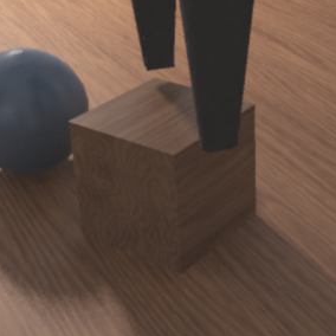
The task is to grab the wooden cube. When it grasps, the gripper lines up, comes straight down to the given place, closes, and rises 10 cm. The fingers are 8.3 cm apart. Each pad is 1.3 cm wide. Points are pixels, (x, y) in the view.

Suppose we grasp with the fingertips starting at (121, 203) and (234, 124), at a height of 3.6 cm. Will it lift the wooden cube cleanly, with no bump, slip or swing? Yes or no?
Yes
